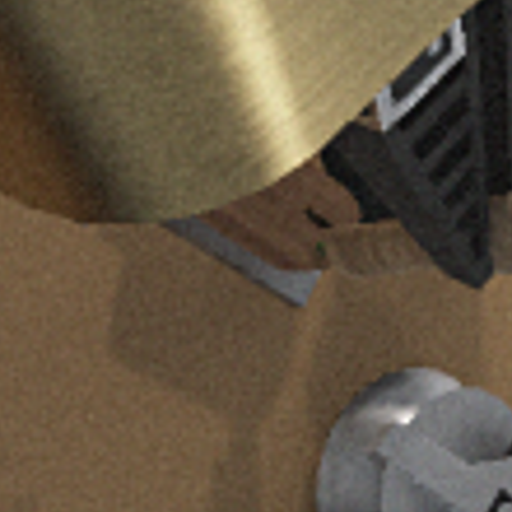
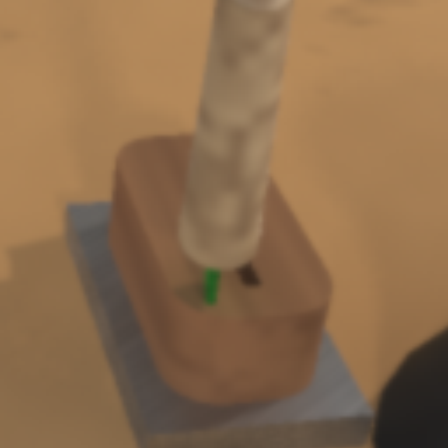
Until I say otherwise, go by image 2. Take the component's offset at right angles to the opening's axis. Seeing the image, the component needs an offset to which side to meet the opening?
The right
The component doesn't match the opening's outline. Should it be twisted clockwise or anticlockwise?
anticlockwise
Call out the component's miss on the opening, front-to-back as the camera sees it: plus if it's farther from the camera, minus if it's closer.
-6.3 mm
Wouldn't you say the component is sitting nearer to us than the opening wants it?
Yes
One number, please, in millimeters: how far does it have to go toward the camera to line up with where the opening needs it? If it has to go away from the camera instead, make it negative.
-6.3 mm
